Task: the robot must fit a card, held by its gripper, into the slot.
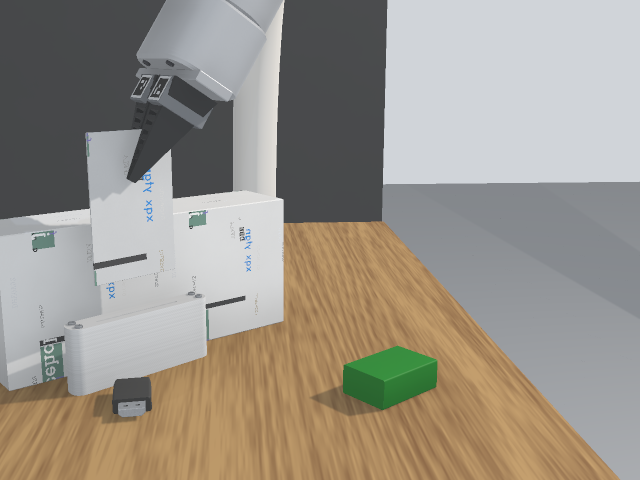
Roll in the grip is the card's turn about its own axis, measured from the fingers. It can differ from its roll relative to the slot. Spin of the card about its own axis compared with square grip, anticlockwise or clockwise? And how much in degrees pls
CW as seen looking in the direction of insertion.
11.5° anticlockwise
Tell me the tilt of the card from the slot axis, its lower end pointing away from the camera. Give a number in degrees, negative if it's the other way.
0.1
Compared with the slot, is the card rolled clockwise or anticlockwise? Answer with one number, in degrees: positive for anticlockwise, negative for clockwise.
0.0
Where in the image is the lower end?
[136, 277]
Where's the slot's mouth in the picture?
[138, 311]
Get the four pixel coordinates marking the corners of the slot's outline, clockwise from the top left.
[96, 321], [174, 301], [176, 302], [98, 321]
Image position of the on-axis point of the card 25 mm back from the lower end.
[134, 235]
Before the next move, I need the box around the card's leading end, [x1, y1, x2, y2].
[96, 269, 173, 285]
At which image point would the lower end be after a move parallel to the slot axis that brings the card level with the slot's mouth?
[137, 311]
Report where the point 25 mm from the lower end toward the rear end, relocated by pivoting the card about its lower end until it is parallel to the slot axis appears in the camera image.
[134, 235]
